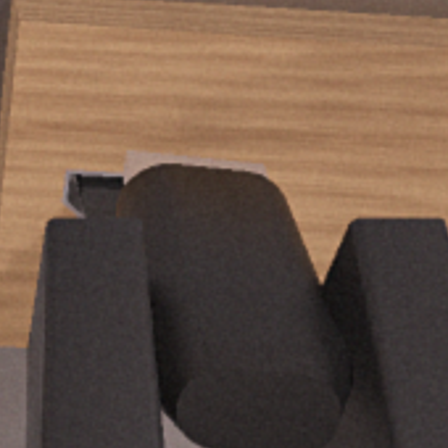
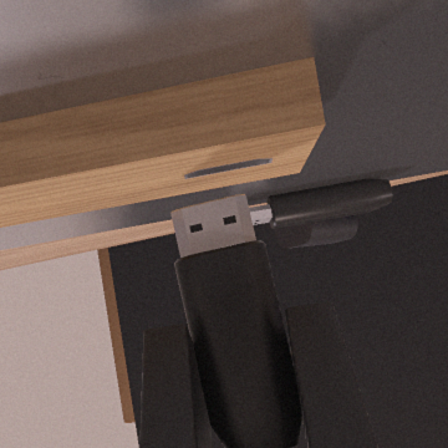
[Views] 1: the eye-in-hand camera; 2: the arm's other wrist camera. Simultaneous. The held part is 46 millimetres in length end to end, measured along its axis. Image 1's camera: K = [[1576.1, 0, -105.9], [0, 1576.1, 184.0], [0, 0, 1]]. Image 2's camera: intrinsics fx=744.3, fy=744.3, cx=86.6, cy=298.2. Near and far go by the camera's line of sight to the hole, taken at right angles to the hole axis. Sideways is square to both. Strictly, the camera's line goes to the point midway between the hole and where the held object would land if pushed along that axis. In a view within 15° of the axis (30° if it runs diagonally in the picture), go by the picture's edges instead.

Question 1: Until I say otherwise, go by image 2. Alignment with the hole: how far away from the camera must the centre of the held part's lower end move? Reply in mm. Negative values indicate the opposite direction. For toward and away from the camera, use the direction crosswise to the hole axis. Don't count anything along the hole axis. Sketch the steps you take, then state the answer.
Image 2: tip at (207, 203), hole at (227, 167)
Image 1: tip at (191, 176), hole at (135, 199)
Let g be the gap along the axis, d the offset away from image 2's camera, and s the offset to the right in image 2
s ≈ -4.6 mm
In image 2 it looks 5.7 mm out along the axis: 0.98 g + 0.19 d = 5.7
In image 1 it looks -0.5 mm out along the axis: 0.44 g - 0.83 d - 0.35 s = -0.5
Solving: g = 4.8 mm, d = 5.1 mm
Final answer: -5.1
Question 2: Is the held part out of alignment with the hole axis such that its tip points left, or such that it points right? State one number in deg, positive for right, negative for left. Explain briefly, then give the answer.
Tip at (207, 203)
30 mm back along its center line: (244, 362)
If it were straight, that would be at (234, 364)
The difference has a component of 10.2 px right
At about 5.57 px/mm, that's 10.2 / 5.57 = 1.8 mm
Its tail end leans asin(1.8 / 30) = 3° that way, so its tip points left
Final answer: -3
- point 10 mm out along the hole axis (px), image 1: (148, 240)
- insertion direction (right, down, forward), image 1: [0.00, -0.41, 0.91]
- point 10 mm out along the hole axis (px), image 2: (237, 223)
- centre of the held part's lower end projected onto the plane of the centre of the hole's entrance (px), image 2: (203, 177)
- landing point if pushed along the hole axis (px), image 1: (183, 157)
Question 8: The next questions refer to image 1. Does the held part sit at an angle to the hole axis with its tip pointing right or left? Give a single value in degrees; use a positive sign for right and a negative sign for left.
3
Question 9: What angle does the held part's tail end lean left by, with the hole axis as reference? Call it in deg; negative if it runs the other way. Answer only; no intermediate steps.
3
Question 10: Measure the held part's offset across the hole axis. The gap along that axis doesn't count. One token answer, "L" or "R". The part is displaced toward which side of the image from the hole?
R
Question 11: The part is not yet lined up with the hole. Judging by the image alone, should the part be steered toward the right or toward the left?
Toward the left
